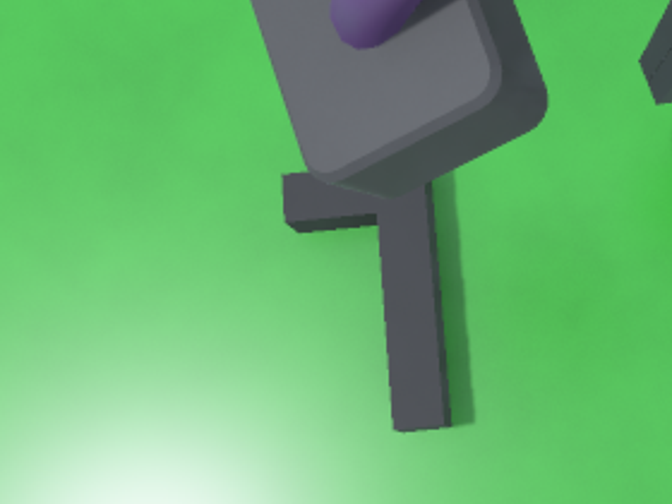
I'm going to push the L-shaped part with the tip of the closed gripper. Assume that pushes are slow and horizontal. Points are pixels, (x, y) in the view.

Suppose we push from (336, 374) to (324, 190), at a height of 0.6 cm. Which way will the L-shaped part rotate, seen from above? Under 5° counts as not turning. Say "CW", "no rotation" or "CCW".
CW

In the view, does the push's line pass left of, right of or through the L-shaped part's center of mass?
Left of it

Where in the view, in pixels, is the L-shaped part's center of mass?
(392, 271)
